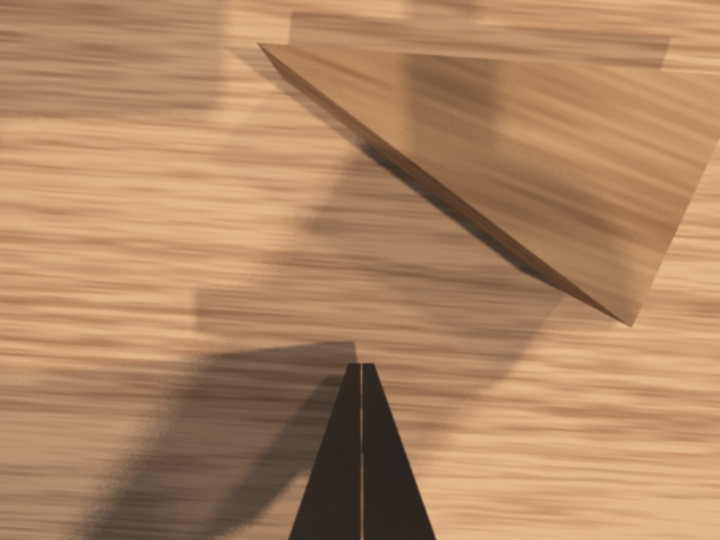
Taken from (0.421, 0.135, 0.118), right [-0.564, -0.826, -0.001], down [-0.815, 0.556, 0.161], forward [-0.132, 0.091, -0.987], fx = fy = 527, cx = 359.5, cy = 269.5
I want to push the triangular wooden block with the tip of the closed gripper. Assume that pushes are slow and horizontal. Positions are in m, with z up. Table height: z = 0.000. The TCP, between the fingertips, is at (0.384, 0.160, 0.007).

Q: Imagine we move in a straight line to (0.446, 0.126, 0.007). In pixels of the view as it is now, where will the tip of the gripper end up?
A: (324, 52)

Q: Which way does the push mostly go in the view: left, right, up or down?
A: up

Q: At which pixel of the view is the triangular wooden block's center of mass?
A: (521, 158)

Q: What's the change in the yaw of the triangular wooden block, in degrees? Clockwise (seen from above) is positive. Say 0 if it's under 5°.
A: 17
